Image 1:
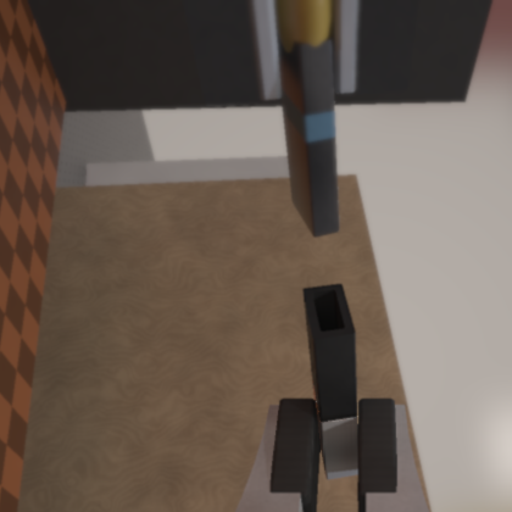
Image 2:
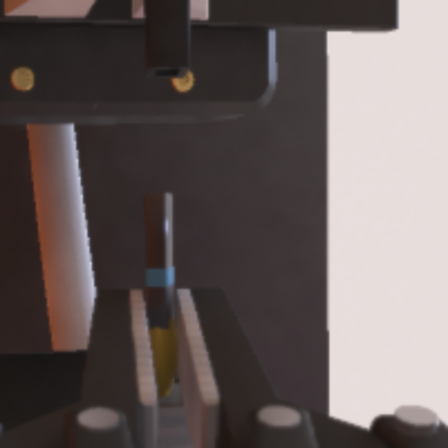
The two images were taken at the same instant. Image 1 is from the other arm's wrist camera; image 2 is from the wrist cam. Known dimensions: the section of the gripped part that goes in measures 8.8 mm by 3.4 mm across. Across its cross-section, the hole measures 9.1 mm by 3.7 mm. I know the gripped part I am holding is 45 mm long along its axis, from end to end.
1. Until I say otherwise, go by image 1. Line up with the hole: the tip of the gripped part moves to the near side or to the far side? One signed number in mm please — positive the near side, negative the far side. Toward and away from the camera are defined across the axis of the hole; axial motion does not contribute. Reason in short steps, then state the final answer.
Image 1: tip at (315, 217), hole at (328, 309)
Image 2: tip at (158, 193), hole at (166, 73)
Let g be the gap along the axis, d the offset away from image 1's camera, and s the offset to the right in image 1
s ≈ -0.8 mm
In image 1 it looks 11.4 mm out along the axis: 0.75 g + 0.66 d = 11.4
In image 2 it looks 18.9 mm out along the axis: 0.99 g - 0.14 d + 0.03 s = 18.9
Solving: g = 18.6 mm, d = -3.8 mm
Answer: -3.8

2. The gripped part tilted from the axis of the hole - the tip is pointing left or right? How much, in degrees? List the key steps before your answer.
Tip at (315, 217)
20 mm back along its center line: (301, 40)
If it were straight, that would be at (301, 41)
The difference has a component of 0.2 px right
At about 10.15 px/mm, that's 0.2 / 10.15 = 0.0 mm
Its tail end leans asin(0.0 / 20) = 0° that way
Answer: 0 degrees

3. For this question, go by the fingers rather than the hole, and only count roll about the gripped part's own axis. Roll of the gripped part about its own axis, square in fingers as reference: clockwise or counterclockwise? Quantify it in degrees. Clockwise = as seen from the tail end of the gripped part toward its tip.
11 degrees counterclockwise

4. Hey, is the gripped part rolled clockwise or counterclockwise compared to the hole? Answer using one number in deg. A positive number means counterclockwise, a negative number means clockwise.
11

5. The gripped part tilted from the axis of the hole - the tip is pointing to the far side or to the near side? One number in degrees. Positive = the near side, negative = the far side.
1
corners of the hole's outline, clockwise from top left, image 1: (311, 292), (335, 289), (345, 328), (320, 332)
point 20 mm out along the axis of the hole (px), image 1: (320, 189)
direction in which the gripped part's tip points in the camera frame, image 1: [0.01, 0.70, 0.72]
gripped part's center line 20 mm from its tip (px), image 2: (160, 319)
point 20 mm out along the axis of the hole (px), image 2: (168, 202)
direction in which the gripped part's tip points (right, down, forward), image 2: [-0.02, -1.00, 0.00]
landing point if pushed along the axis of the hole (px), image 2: (157, 76)
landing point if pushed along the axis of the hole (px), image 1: (323, 328)

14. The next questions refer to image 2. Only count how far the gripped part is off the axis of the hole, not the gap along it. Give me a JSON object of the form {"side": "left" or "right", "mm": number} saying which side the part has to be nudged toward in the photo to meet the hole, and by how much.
{"side": "right", "mm": 1.5}

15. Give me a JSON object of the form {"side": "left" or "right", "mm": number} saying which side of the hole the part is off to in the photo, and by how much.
{"side": "left", "mm": 1.5}
